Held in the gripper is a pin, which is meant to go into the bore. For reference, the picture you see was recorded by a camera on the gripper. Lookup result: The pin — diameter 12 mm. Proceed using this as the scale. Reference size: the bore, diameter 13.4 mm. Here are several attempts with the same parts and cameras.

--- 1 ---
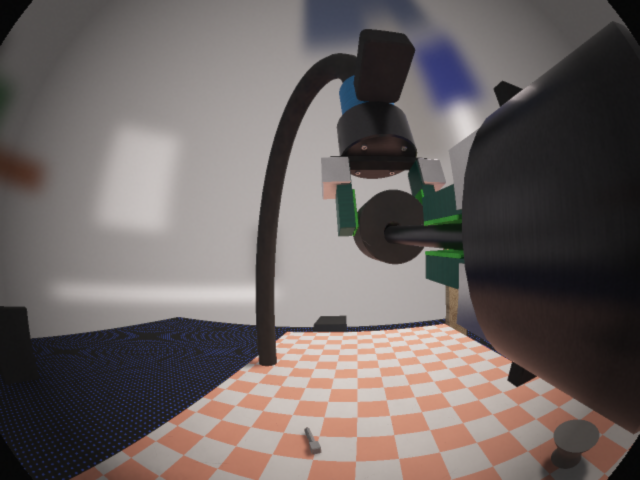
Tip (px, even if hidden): (391, 234)
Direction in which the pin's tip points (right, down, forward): [-0.20, -0.03, 0.98]

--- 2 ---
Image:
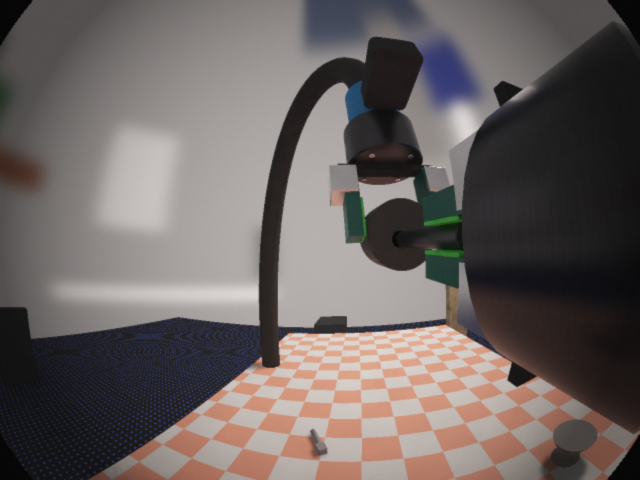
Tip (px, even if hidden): (404, 239)
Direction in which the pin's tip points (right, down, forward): [0.00, 0.01, 1.00]

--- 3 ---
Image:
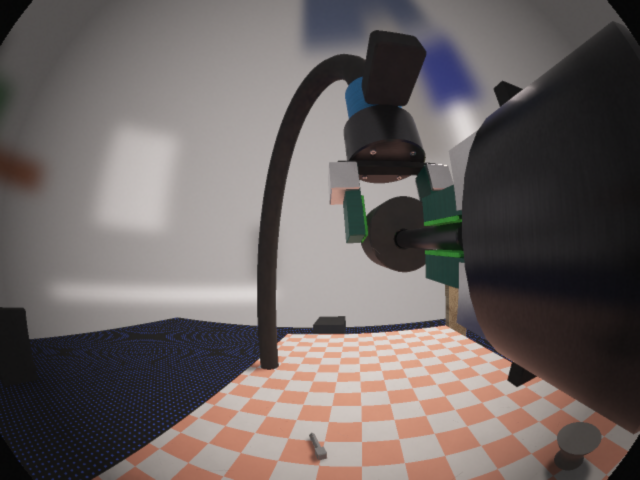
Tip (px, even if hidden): (404, 239)
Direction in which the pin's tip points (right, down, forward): [0.00, 0.01, 1.00]

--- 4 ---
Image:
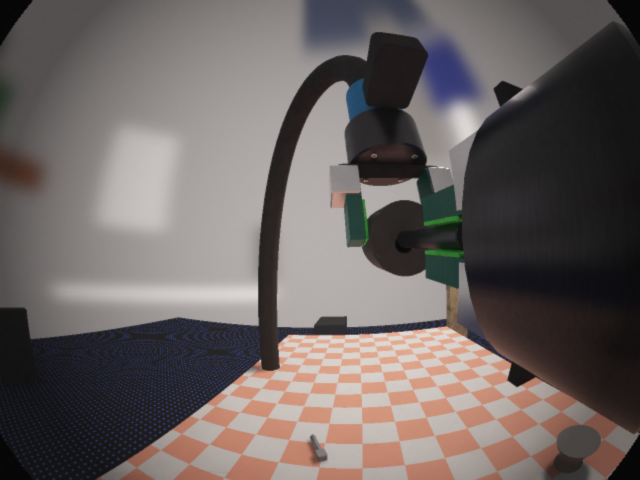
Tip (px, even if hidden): (404, 239)
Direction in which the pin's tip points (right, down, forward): [0.00, 0.01, 1.00]

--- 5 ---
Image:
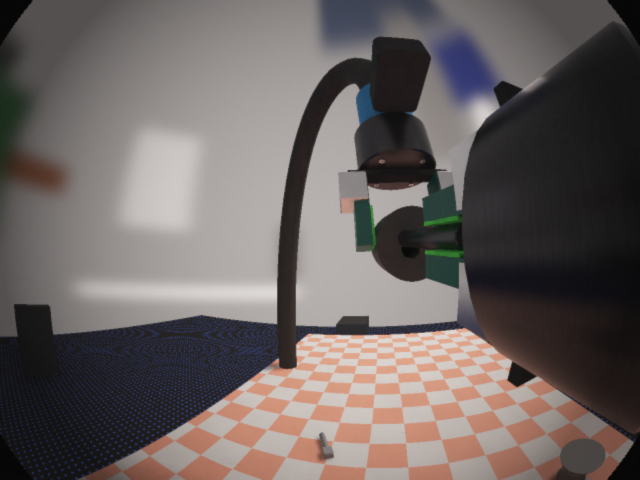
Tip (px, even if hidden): (405, 238)
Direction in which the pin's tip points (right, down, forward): [0.01, 0.00, 1.00]

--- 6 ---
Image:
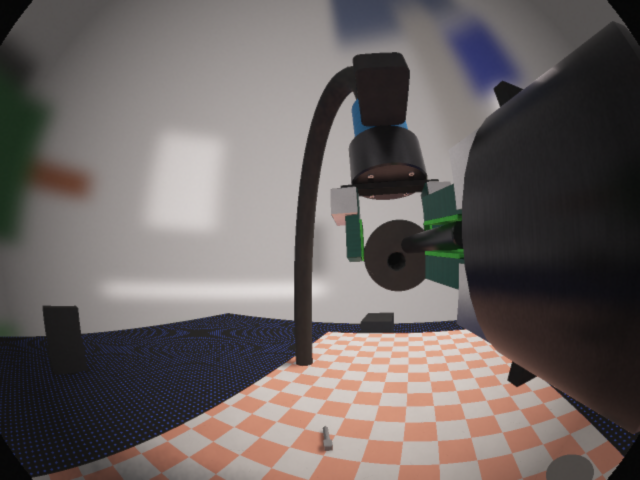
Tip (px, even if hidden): (408, 245)
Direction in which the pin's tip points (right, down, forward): [0.06, 0.08, 0.99]
